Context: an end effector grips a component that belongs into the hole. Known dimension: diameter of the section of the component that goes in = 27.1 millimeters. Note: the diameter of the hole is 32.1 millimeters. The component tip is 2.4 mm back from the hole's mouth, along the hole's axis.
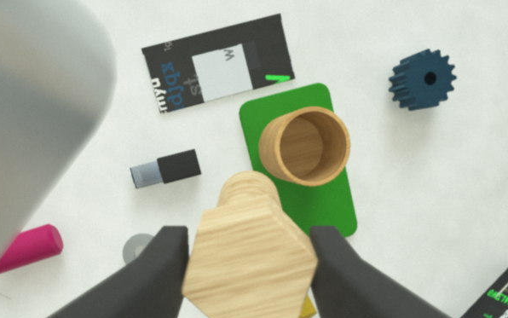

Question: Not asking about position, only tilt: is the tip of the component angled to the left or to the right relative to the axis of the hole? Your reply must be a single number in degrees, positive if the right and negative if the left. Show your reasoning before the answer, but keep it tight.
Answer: Tip at (248, 199)
50 mm back along its center line: (248, 231)
If it were straight, that would be at (268, 212)
The difference has a component of 18.7 px to the left
At about 2.74 px/mm, that's 18.7 / 2.74 = 6.8 mm
Its rear end leans asin(6.8 / 50) = 8° that way, so its tip points to the right
Final answer: 8

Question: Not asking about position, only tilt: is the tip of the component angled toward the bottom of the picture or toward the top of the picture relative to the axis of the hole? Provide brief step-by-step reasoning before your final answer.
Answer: Tip at (248, 199)
50 mm back along its center line: (248, 231)
If it were straight, that would be at (268, 212)
The difference has a component of 18.7 px toward the bottom of the picture
At about 2.75 px/mm, that's 18.7 / 2.75 = 6.8 mm
Its rear end leans asin(6.8 / 50) = 8° that way, so its tip points toward the top of the picture
Final answer: Up

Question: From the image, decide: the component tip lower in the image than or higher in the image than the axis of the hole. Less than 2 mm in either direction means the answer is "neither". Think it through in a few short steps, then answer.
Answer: Tip at (248, 199), hole at (313, 147)
Gap along the axis ≈ 2.4 mm
Pushed straight in, it lands at (248, 198)
Its miss has a component of 51.3 px toward the bottom of the picture
Scale that way ≈ 2.18 px/mm
Offset = 51.3 / 2.18 = 23.5 mm
Final answer: Lower

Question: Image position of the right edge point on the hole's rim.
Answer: (346, 147)

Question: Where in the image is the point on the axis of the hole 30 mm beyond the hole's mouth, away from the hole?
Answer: (333, 146)

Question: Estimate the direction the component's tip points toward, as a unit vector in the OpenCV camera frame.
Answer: [0.00, -0.33, 0.94]
